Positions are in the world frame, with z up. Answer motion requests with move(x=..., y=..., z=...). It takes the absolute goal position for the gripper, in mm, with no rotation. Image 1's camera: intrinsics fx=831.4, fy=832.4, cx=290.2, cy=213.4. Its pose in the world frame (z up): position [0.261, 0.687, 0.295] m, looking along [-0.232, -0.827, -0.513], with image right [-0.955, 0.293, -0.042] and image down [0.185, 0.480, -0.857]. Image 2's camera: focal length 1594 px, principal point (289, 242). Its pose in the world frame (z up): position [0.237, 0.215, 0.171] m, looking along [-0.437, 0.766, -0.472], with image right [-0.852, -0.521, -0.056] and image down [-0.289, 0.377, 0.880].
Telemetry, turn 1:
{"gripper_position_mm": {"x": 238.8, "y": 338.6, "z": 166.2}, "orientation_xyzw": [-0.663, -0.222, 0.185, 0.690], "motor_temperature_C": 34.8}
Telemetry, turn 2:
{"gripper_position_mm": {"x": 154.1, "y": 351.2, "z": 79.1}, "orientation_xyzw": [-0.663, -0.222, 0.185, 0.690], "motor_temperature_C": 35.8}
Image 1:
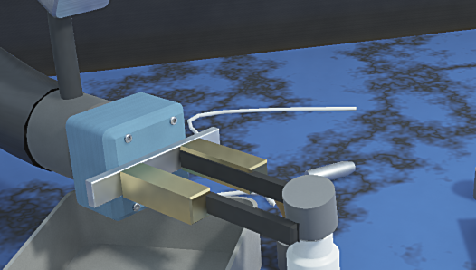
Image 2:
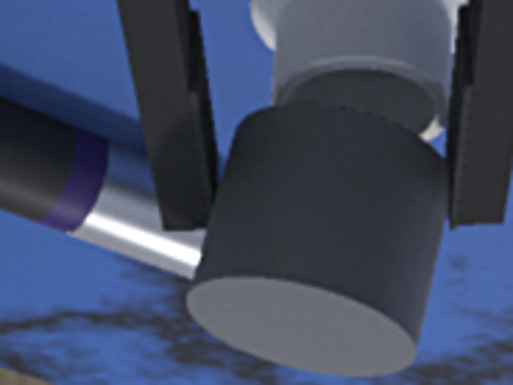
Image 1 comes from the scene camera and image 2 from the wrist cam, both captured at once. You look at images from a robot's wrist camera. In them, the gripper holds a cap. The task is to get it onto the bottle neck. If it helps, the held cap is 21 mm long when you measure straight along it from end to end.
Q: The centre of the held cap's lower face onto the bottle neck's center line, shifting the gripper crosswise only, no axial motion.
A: move(x=153.6, y=348.7, z=79.1)

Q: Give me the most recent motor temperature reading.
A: 35.8 C

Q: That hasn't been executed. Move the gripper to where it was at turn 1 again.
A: move(x=238.8, y=338.6, z=166.2)
